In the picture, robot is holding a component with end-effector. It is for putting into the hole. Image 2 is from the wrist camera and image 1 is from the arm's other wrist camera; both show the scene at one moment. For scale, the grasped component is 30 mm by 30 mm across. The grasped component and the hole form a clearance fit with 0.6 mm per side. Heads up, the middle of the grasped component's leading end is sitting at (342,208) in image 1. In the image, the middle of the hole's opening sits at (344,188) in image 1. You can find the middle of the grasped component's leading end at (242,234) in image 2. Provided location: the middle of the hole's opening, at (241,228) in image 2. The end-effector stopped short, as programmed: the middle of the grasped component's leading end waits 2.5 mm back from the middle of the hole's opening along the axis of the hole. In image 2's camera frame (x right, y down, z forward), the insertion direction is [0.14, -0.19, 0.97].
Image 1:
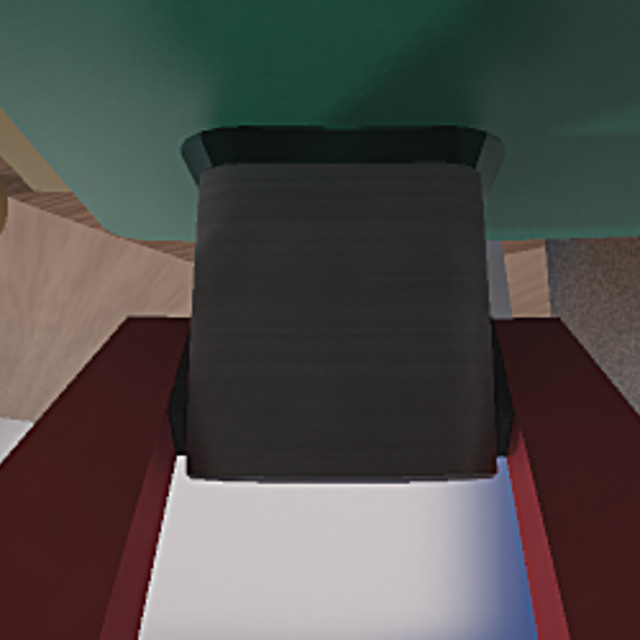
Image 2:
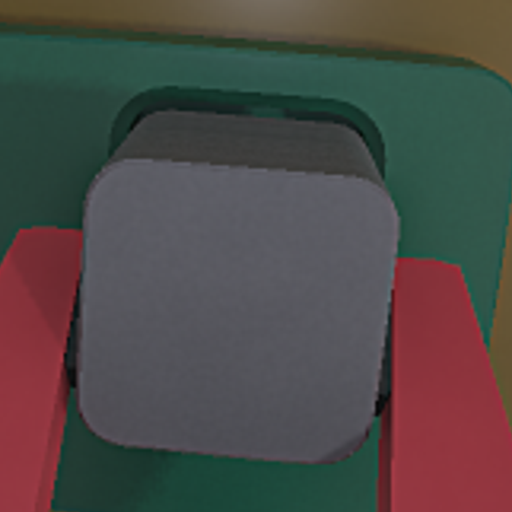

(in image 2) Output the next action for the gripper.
It's lined up and straight, so guide it straight in.
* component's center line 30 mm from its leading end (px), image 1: (343,469)
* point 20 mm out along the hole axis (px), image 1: (344,356)
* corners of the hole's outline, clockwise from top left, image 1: (189,134), (495,133), (460,227), (231,228)
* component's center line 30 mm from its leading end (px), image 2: (232,315)
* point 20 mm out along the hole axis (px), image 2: (235,276)
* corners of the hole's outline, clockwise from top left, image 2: (127,98), (374,118), (347,351), (114,330)
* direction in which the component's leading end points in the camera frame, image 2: [0.15, -0.19, 0.97]
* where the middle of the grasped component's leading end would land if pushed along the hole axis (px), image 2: (243,228)
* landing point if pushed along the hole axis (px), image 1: (342,188)
